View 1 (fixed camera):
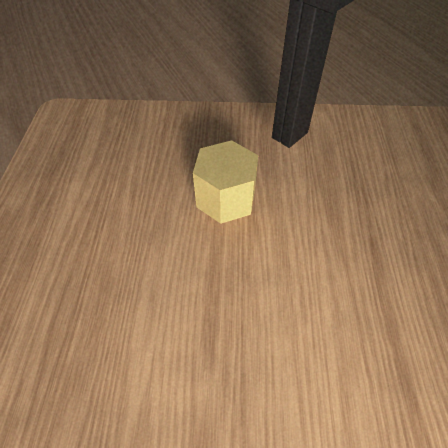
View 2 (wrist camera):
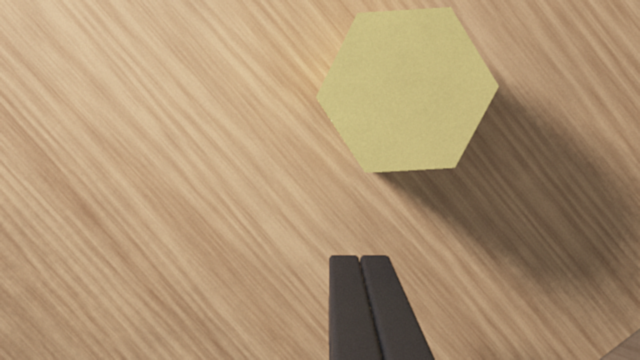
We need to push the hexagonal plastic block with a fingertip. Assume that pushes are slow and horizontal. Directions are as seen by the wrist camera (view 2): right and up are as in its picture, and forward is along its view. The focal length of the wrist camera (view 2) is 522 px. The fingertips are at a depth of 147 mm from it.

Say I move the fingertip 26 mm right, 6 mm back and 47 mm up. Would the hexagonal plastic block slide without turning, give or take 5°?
No
